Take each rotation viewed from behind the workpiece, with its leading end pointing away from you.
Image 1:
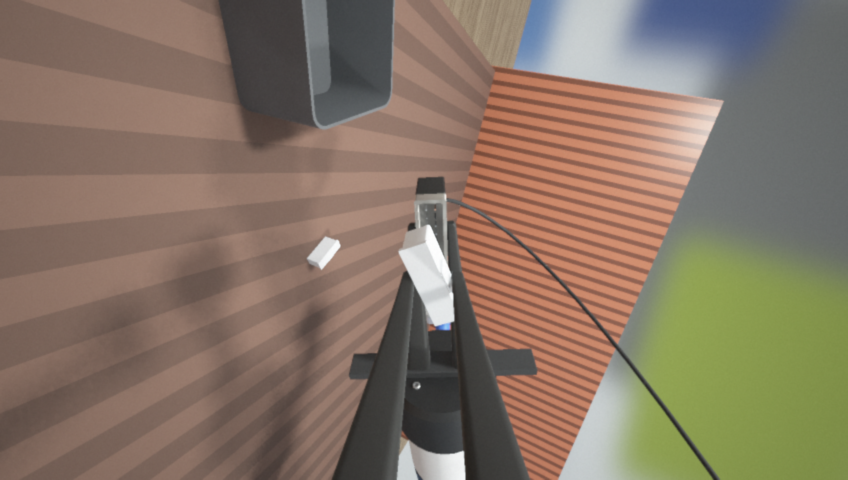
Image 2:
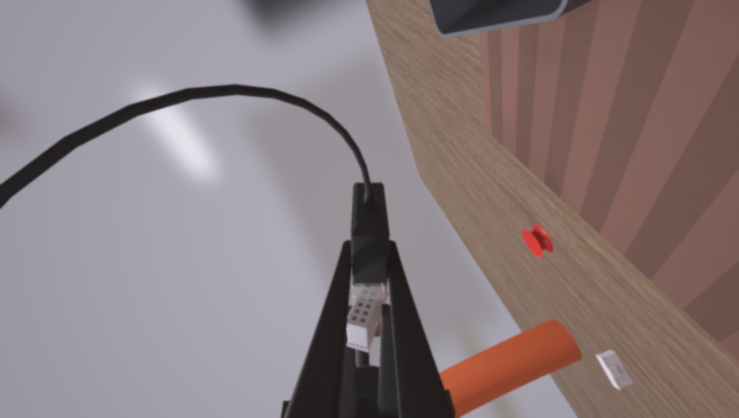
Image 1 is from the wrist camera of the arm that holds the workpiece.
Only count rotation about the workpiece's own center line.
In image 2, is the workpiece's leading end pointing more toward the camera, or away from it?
toward
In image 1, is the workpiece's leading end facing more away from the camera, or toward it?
away
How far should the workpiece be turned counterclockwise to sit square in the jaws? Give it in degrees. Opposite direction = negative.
-21.8
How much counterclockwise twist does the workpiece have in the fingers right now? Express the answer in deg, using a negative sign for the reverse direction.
21.8
